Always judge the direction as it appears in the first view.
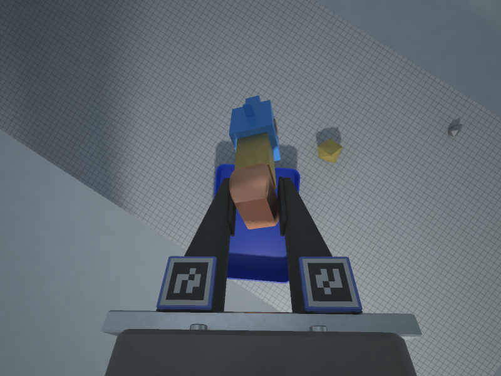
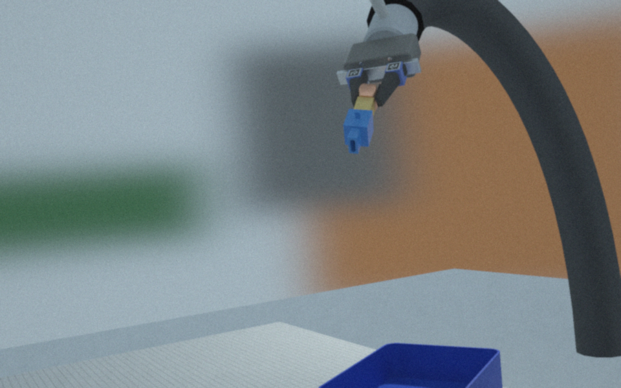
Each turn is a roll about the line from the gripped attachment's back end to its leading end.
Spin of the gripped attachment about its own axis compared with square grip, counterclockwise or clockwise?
Counterclockwise
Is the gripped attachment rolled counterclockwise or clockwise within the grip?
Counterclockwise
